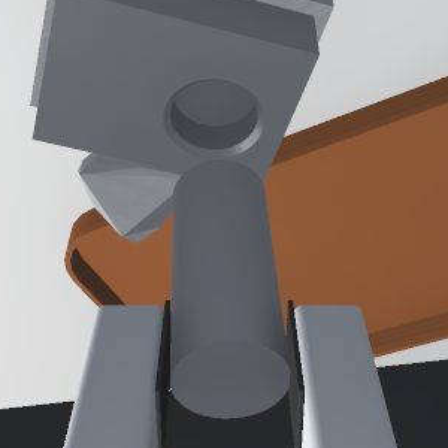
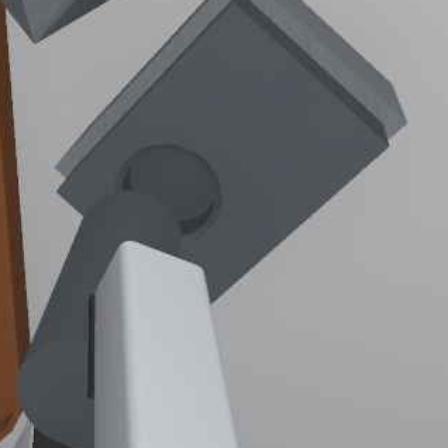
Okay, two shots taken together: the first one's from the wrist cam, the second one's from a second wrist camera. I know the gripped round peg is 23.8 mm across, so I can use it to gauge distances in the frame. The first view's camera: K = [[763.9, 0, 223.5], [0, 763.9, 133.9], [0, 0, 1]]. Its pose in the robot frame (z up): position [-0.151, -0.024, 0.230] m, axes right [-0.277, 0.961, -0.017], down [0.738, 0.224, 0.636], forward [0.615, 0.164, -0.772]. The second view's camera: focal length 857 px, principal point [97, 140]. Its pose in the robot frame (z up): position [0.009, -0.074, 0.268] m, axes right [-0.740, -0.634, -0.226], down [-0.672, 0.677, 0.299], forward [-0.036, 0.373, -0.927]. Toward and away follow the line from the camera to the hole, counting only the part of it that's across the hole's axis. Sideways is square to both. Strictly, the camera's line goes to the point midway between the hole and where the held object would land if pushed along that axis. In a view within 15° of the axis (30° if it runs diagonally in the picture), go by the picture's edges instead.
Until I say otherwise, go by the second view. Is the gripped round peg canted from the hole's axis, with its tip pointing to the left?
yes
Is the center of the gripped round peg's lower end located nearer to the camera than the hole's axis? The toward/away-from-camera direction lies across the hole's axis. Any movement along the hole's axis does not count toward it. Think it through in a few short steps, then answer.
The second view: tip at [130, 236], hole at [167, 196]
The first view: tip at [219, 197], hole at [213, 120]
Let g be the gap along the axis, d the offset away from the second view's camera, and s the offset to the right in the second view
s ≈ -4.1 mm
In the second view it looks 11.9 mm out along the axis: 0.39 g + 0.92 d + 0.02 s = 11.9
In the first view it looks 19.6 mm out along the axis: 0.62 g - 0.08 d - 0.78 s = 19.6
Solving: g = 26.7 mm, d = 1.7 mm
=> no
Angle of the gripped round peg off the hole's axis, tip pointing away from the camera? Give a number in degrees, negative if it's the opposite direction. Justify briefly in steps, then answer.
If it were straight, the gripped round peg would be seen about 26° from end-on
It's seen about 30° from end-on
Its rear end leans 30 - 26 = 4° further from the camera, so its tip points nearer to the camera
=> -4
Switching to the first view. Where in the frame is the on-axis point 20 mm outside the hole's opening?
[211, 168]
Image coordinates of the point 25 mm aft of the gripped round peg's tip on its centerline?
[223, 266]
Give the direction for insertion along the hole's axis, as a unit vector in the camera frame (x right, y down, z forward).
[0.02, -0.64, 0.77]
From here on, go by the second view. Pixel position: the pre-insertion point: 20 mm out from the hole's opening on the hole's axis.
[154, 226]
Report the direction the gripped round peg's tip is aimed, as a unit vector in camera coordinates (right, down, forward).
[0.18, -0.39, 0.91]
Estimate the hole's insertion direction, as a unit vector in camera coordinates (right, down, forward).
[0.23, -0.30, 0.93]
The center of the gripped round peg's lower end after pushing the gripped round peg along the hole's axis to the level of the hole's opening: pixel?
[150, 195]
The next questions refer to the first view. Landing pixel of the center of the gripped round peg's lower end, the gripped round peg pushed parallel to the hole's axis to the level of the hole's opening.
[221, 131]
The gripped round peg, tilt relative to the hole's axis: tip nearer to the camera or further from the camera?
further
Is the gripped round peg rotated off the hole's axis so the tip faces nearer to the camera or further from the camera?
further
